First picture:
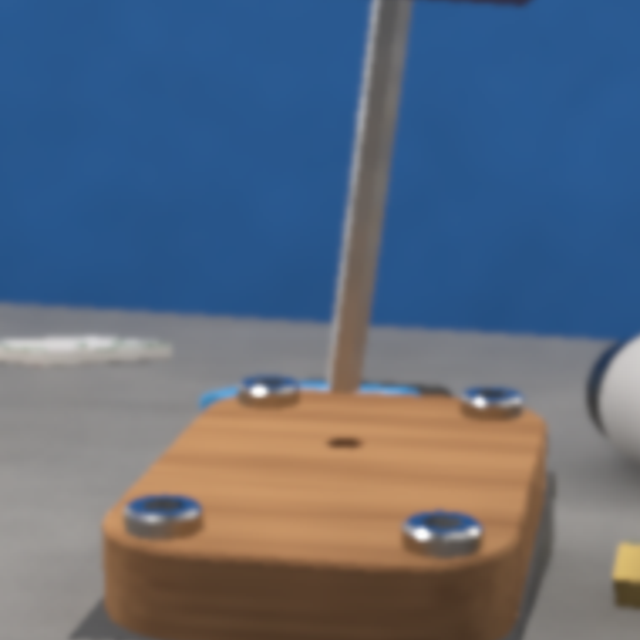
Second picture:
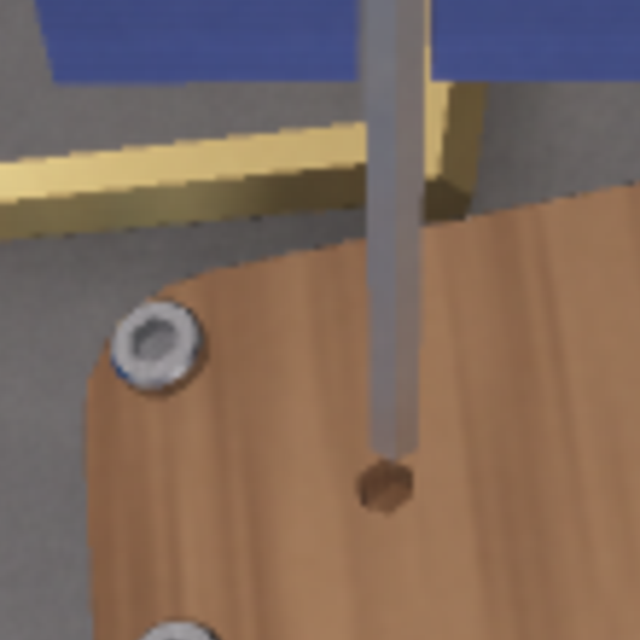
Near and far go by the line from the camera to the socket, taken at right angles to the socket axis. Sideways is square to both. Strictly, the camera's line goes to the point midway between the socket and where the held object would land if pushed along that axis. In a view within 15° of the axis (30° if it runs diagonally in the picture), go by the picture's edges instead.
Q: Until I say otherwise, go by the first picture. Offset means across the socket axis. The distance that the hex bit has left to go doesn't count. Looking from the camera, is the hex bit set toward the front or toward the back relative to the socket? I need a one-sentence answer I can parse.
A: It is set toward the front.
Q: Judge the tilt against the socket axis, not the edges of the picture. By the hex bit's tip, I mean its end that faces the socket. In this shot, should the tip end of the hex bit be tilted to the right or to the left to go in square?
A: It should be tilted to the right.
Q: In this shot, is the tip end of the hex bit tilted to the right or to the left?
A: It's tilted to the left.
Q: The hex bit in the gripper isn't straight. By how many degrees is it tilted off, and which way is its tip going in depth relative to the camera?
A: 14°, tip away from the camera
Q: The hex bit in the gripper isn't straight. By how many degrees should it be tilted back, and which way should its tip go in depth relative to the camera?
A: 14°, tip toward the camera
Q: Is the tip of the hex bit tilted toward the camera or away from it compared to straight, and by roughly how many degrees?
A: Away from the camera, 14°
